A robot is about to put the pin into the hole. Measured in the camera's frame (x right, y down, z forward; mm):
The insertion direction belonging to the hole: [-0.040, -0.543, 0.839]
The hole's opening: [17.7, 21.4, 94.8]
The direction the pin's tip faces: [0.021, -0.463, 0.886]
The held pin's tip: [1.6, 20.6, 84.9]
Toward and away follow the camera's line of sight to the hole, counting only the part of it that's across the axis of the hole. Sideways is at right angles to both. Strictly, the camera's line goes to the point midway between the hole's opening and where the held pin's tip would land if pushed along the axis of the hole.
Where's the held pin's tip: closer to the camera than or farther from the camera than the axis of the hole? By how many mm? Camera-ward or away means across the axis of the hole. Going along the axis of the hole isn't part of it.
Closer, 8.9 mm

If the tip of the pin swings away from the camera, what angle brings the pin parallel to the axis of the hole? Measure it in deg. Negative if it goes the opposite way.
-6

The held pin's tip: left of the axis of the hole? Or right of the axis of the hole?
Left

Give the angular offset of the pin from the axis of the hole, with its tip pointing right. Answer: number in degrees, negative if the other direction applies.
+2
